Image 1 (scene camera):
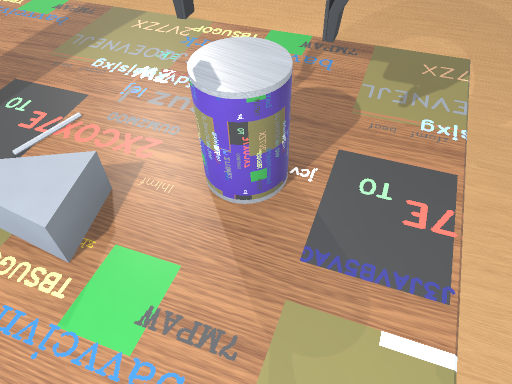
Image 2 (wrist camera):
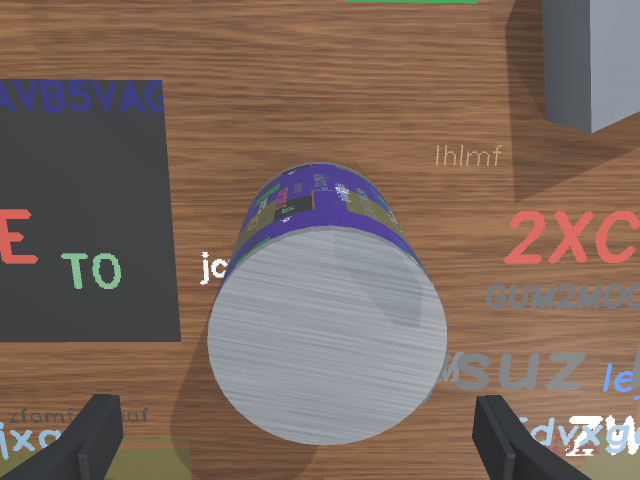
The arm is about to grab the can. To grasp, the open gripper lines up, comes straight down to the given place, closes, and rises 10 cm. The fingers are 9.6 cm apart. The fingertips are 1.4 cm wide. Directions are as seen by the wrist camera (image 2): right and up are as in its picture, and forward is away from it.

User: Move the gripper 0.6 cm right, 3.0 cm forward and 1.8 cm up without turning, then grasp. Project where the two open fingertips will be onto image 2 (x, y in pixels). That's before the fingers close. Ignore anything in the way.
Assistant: (173, 330) and (467, 332)

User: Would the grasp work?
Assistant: Yes.
